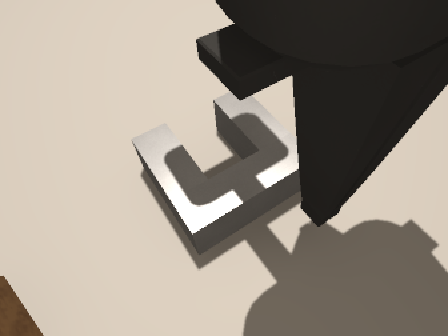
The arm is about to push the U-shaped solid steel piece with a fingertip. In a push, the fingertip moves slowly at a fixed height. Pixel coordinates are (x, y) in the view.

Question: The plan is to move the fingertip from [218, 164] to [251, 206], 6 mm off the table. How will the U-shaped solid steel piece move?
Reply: It slides along with almost no turn.
